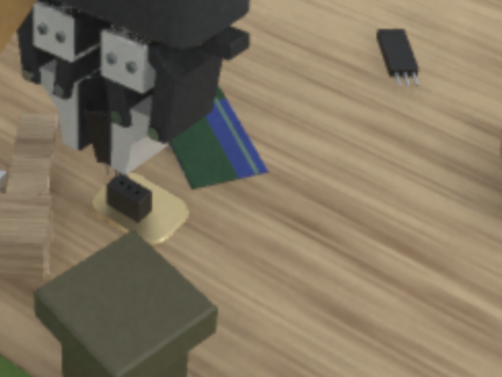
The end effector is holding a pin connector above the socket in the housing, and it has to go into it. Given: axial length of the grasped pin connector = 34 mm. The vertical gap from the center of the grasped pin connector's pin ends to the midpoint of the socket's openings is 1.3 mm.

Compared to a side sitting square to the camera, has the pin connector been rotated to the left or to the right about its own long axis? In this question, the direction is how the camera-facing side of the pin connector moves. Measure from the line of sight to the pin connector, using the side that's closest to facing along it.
left
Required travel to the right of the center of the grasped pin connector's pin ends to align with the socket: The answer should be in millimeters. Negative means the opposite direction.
4.1
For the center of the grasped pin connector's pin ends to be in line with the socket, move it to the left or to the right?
right
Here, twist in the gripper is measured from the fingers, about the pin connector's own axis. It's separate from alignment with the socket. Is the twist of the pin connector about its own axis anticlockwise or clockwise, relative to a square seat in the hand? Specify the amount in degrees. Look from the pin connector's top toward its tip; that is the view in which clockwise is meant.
Unclear from this view: somewhere between 3° clockwise and 26° anticlockwise. I'd look again from closer, or from another side.
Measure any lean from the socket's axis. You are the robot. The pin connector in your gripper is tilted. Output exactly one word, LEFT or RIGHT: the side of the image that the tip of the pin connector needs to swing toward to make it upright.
LEFT
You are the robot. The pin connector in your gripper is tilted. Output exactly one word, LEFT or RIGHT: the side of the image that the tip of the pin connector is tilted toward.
RIGHT
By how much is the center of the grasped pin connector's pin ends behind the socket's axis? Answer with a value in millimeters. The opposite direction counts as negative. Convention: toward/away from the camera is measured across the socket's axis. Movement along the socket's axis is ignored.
4.4
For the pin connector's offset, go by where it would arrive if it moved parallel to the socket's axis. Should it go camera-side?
Yes.
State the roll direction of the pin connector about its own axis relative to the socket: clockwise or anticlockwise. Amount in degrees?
Can't tell exactly from this view: somewhere between 1° clockwise and 28° anticlockwise. A closer look or another angle would help.
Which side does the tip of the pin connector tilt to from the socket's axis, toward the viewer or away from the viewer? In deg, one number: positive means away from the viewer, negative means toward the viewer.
2
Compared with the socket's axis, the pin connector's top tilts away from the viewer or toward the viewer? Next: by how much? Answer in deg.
2° toward
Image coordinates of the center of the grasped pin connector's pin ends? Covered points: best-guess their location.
(117, 175)
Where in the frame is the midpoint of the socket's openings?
(129, 187)
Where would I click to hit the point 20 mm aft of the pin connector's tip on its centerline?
(108, 136)
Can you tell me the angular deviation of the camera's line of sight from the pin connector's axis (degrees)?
43
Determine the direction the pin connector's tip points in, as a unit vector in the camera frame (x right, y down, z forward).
[0.18, 0.77, 0.61]
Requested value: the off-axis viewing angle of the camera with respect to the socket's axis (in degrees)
44
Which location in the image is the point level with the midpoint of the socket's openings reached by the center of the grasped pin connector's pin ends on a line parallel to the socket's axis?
(117, 177)
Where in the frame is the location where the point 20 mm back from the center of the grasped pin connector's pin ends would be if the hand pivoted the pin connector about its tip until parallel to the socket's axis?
(118, 134)
